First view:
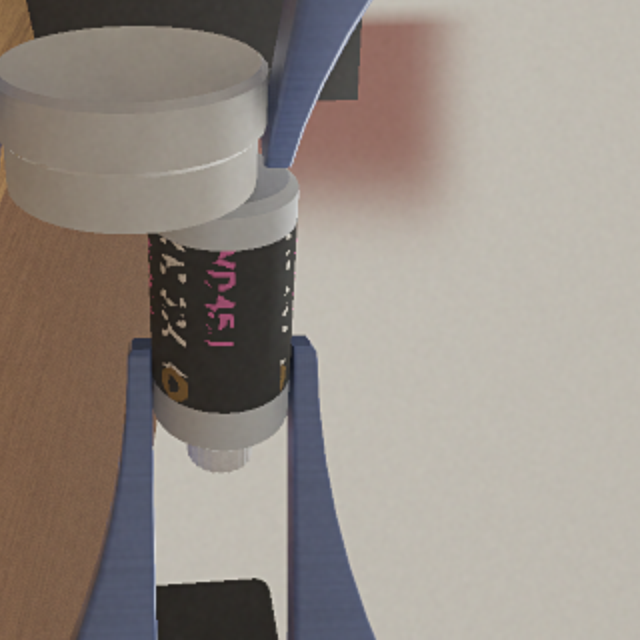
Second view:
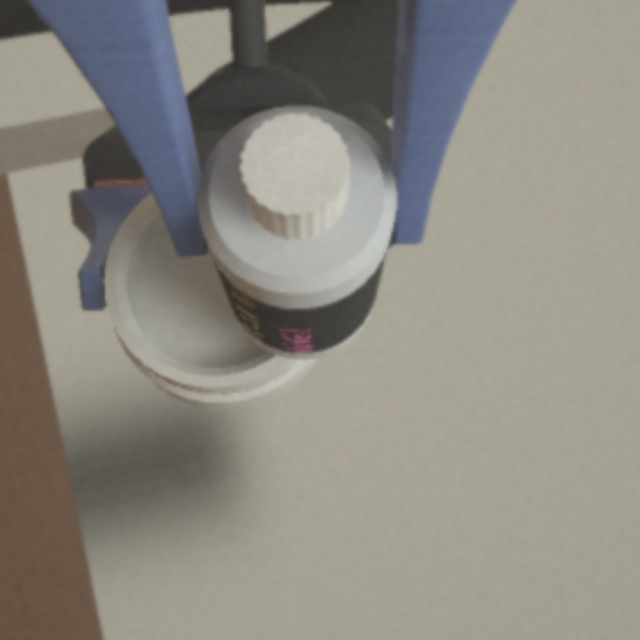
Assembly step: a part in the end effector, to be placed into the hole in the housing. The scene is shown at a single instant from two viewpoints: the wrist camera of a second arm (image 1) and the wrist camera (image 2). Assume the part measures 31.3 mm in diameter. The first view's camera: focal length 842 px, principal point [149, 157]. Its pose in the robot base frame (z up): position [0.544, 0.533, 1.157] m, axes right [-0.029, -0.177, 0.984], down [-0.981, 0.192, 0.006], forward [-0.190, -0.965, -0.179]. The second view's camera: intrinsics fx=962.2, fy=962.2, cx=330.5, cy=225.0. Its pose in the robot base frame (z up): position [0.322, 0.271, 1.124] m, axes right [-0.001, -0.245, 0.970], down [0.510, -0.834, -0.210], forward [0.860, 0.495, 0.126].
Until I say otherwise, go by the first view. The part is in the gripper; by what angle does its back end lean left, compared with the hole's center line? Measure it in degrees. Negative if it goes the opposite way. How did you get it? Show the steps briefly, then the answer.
Leading end at [222, 174]
50 mm back along its center line: [220, 372]
If it were straight, that would be at [217, 373]
The difference has a component of 2.3 px right
At about 4.37 px/mm, that's 2.3 / 4.37 = 0.5 mm
Its back end leans asin(0.5 / 50) = 1° that way, so its leading end points left
Answer: -1
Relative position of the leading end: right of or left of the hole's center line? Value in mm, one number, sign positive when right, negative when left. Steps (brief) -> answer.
Leading end at [222, 174], hole at [131, 175]
Gap along the axis ≈ 2.4 mm
Pushed straight in, it lands at [222, 163]
Its miss has a component of 90.7 px right
Scale that way ≈ 4.96 px/mm
Offset = 90.7 / 4.96 = 18.3 mm
Answer: 18.3
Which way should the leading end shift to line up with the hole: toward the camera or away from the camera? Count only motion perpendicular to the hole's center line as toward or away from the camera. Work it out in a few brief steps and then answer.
The first view: leading end at [222, 174], hole at [131, 175]
The second view: leading end at [302, 289], hole at [217, 274]
Let g be the gap along the axis, d the offset away from the first view's camera, and s the offset to the right in the first view
s ≈ 18.3 mm
In the first view it looks 0.3 mm out along the axis: 0.91 g - 0.41 d + 0.02 s = 0.3
In the second view it looks -9.9 mm out along the axis: 0.29 g - 0.91 d - 0.29 s = -9.9
Solving: g = 2.6 mm, d = 5.9 mm
Answer: Toward
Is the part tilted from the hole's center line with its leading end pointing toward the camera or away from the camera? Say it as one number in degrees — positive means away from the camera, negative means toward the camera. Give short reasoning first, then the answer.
Leading end at [222, 174]
50 mm back along its center line: [220, 372]
If it were straight, that would be at [217, 373]
The difference has a component of 1.2 px away from the camera
At about 2.75 px/mm, that's 1.2 / 2.75 = 0.4 mm
Its back end leans asin(0.4 / 50) = 0° that way
Answer: 0
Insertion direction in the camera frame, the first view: [-0.01, -0.92, -0.39]
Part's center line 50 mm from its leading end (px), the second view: [298, 214]
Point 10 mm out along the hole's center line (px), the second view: [212, 261]
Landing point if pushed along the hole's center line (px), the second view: [303, 291]
